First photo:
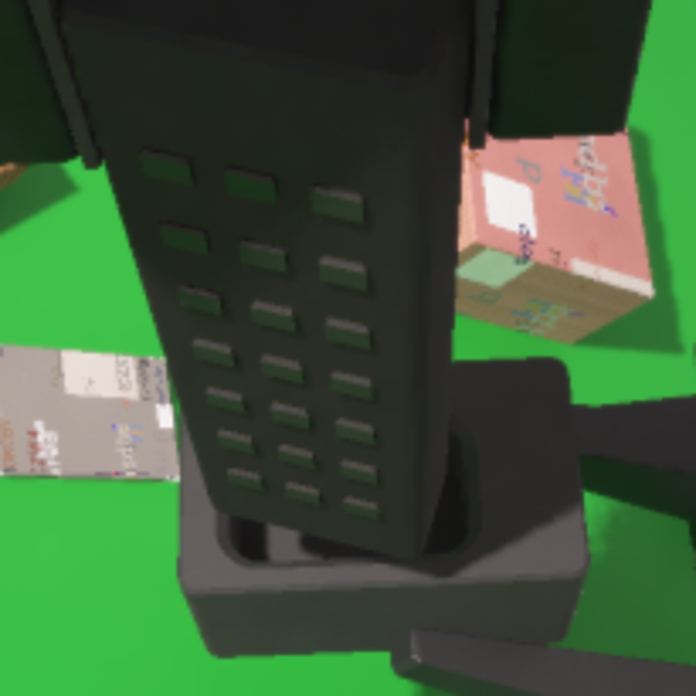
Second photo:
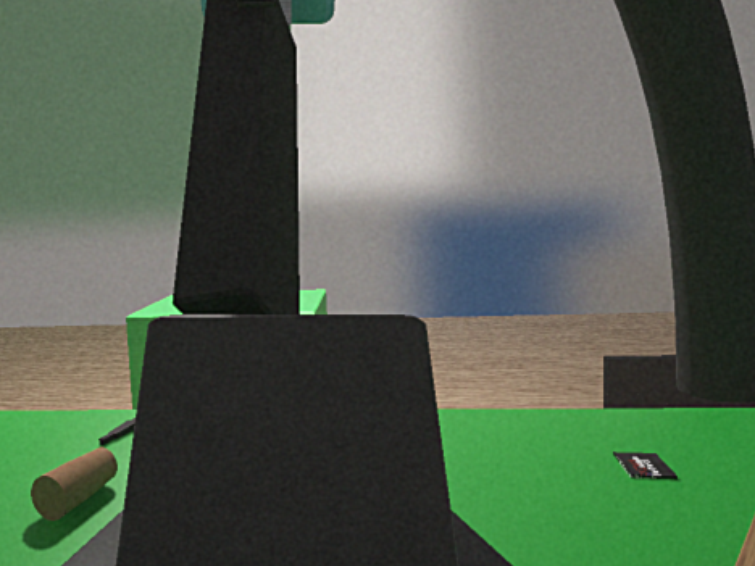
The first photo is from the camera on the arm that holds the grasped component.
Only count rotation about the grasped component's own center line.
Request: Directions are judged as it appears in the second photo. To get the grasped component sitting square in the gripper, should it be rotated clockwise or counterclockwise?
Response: clockwise

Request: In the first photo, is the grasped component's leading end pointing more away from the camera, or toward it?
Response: away

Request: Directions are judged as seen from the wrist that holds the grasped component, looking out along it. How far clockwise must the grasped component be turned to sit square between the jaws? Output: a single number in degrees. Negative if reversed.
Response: -18

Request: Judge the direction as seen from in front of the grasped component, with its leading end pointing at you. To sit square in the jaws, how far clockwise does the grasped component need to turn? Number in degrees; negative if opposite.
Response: 18

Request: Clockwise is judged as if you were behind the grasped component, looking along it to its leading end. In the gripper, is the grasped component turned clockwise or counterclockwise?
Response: clockwise
